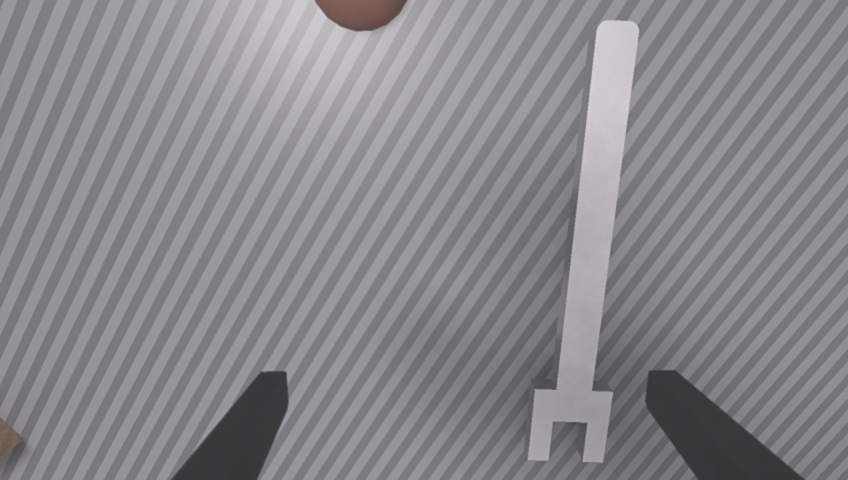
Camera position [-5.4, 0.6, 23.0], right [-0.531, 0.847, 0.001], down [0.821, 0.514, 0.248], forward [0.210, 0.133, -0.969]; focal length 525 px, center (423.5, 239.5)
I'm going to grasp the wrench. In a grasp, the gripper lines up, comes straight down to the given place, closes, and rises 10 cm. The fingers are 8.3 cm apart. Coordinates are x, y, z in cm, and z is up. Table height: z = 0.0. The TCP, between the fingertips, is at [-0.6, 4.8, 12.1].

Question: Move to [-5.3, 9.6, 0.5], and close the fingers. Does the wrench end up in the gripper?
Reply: Yes.

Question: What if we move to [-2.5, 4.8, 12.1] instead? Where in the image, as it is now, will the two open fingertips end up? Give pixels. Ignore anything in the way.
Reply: [328, 322] and [699, 321]

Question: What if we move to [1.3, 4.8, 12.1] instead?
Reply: [249, 448] and [596, 447]

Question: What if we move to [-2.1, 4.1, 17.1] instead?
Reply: [198, 476] and [836, 474]

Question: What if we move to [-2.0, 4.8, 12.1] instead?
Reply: [317, 339] and [685, 338]

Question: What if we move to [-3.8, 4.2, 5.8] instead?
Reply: [362, 207] and [612, 206]

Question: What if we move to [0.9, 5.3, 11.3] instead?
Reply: [284, 427] and [612, 426]
